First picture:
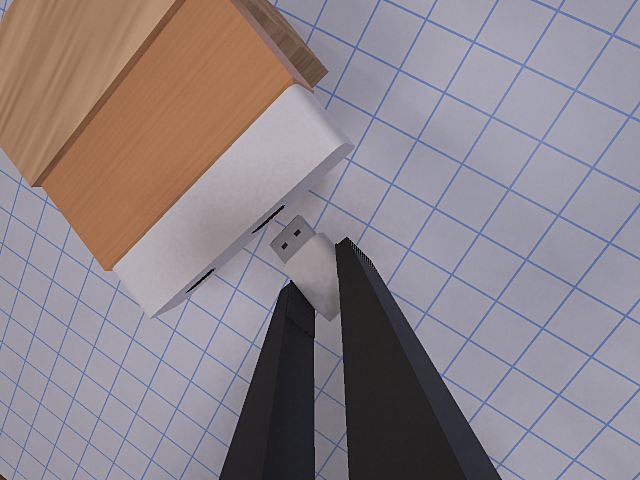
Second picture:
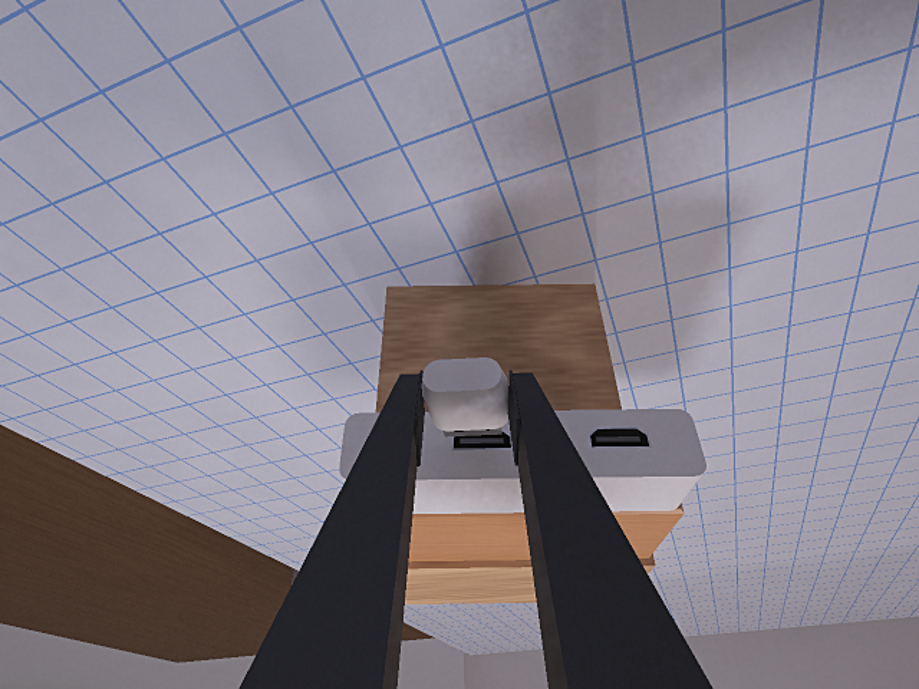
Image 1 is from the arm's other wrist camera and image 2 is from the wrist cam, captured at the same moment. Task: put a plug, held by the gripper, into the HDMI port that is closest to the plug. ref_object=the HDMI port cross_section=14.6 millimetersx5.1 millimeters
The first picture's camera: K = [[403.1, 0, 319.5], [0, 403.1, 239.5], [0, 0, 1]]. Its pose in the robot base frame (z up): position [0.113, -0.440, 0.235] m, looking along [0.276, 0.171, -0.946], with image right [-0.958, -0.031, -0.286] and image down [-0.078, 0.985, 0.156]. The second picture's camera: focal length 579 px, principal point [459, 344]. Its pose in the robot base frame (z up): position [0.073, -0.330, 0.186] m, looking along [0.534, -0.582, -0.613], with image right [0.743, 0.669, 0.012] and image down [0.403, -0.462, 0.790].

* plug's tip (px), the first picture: [286, 229]
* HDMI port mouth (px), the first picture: [269, 218]
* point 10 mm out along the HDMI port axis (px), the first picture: [288, 242]
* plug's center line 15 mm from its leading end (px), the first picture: [314, 264]
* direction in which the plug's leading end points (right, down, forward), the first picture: [-0.62, -0.74, 0.26]
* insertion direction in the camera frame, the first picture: [-0.62, -0.78, 0.06]
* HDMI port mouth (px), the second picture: [481, 439]
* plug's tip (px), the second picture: [473, 427]
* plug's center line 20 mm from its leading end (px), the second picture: [466, 396]
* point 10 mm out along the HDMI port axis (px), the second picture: [483, 419]
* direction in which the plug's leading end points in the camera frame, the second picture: [0.09, 0.46, 0.88]
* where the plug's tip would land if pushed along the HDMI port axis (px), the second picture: [472, 439]
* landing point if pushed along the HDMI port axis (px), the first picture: [274, 214]
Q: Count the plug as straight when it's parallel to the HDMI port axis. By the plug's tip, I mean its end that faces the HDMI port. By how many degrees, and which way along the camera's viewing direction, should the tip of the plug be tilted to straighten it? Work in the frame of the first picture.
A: 12° toward the camera
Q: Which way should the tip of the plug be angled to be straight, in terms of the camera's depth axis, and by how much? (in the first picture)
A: Toward the camera, 12°
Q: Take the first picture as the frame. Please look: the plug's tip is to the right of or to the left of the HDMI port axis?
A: right
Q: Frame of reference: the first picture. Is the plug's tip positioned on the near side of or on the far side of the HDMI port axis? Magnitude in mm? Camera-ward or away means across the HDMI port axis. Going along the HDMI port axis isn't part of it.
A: 0.9 mm to the near side
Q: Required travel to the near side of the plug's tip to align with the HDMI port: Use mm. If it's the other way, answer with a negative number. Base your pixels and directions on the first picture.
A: -0.9
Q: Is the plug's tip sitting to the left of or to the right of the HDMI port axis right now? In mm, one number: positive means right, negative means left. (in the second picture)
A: -2.3
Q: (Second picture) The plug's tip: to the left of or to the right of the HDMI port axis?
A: left
